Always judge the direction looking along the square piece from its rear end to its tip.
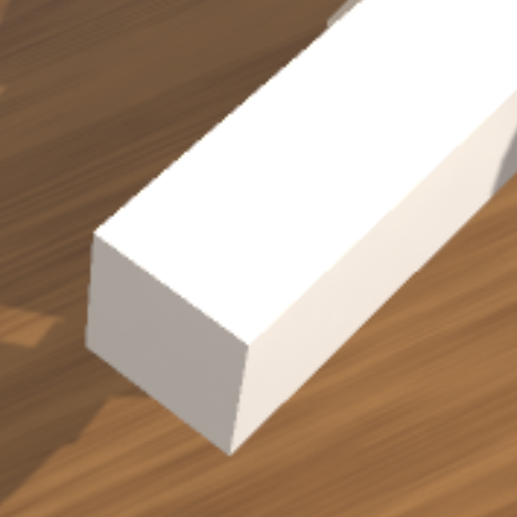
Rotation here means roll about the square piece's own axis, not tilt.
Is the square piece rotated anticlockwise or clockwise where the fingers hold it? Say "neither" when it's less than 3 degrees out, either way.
anticlockwise
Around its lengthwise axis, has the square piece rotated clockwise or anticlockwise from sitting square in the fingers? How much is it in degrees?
anticlockwise, 17 degrees
